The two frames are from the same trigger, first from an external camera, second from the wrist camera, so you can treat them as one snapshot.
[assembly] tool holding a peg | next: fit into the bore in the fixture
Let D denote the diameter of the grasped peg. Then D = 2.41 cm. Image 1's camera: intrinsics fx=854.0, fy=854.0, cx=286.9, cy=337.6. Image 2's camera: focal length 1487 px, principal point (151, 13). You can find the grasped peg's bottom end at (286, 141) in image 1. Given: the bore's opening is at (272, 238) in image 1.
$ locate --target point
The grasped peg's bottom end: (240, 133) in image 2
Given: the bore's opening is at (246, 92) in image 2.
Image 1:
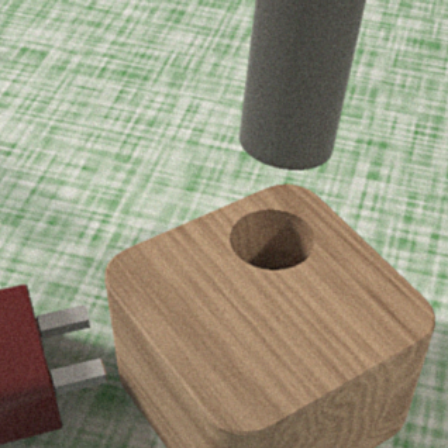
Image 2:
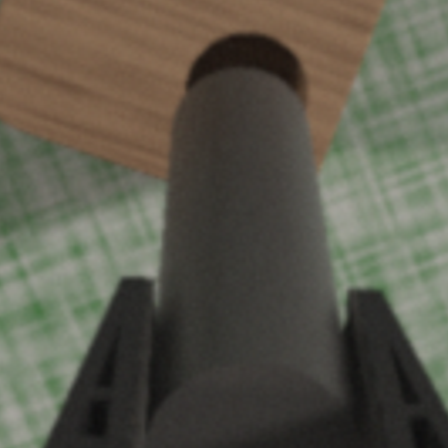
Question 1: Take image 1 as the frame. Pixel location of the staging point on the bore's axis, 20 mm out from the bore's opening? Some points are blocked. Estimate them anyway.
(276, 185)
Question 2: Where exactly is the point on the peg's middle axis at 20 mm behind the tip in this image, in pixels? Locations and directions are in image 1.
(298, 69)
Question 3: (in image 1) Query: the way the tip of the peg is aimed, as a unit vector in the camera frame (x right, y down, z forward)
[-0.15, 0.68, 0.72]
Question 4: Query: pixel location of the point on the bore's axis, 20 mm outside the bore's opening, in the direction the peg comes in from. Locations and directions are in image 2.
(251, 116)
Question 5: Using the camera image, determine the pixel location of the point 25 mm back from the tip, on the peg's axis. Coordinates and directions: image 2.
(242, 190)
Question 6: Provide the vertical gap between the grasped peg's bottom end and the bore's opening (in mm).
36.5 mm
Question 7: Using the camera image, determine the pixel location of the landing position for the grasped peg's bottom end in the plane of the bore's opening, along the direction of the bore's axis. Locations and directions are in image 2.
(233, 88)
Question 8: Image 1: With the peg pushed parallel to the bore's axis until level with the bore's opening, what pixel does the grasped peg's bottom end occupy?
(278, 244)
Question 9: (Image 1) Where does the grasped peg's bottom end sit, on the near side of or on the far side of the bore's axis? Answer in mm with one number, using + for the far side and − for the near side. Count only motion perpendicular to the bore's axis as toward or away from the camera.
-2.1
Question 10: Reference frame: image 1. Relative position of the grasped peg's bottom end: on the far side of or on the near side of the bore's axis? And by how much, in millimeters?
near side, 2.1 mm
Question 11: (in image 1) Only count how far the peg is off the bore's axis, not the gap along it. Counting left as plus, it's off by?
-1.8 mm
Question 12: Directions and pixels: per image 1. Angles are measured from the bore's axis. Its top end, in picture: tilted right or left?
right
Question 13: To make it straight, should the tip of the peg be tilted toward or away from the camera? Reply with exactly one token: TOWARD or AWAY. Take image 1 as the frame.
AWAY
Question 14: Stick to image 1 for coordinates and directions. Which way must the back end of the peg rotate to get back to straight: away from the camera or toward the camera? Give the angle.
Toward the camera, 5°
